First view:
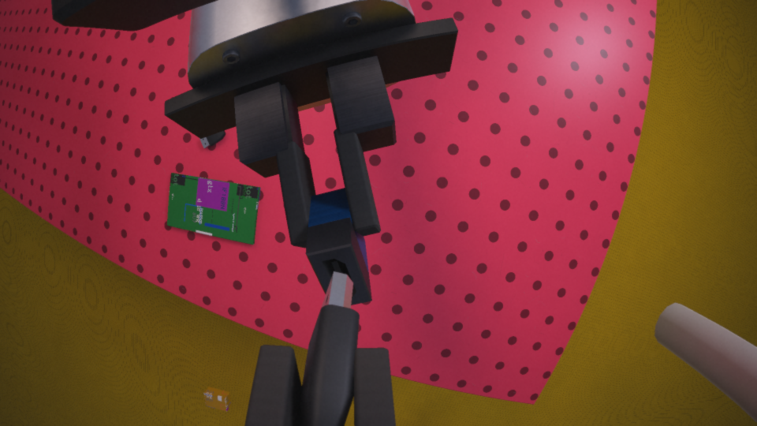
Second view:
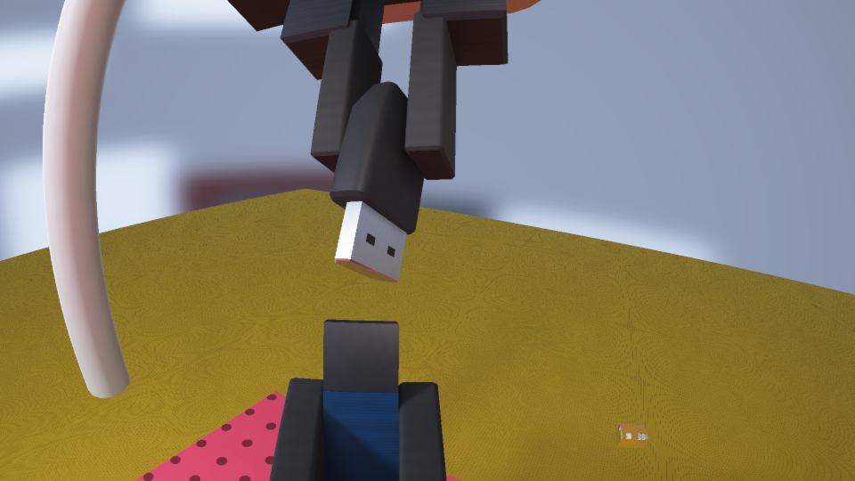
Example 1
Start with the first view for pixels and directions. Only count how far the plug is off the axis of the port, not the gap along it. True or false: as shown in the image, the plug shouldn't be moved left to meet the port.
True
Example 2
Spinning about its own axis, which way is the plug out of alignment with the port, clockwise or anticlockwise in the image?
It's out clockwise.
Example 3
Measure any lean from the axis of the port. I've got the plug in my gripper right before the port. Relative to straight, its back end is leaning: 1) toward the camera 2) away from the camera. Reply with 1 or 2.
2
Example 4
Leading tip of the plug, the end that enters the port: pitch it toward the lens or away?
Away
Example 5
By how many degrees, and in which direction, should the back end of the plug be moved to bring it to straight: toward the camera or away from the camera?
5°, toward the camera
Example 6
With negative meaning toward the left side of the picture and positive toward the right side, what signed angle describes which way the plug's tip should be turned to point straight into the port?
-7°
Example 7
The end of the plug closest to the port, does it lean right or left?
It leans right.
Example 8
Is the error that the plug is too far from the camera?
No
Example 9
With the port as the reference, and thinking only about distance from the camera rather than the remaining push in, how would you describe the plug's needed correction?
Further from the camera
